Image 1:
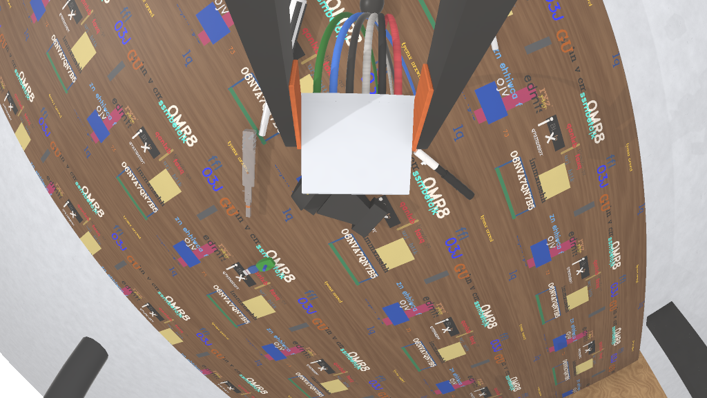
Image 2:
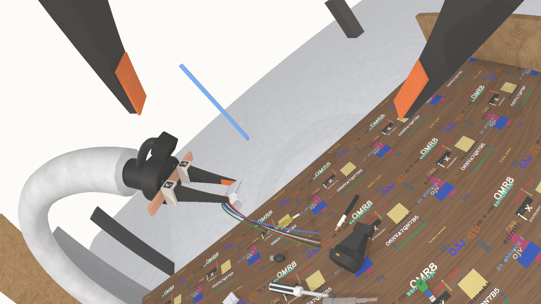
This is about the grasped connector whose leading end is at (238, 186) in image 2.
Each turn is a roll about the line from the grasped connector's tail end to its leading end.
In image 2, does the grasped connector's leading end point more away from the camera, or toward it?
Toward
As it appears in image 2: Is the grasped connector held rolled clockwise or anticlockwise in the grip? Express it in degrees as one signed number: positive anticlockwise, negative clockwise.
0
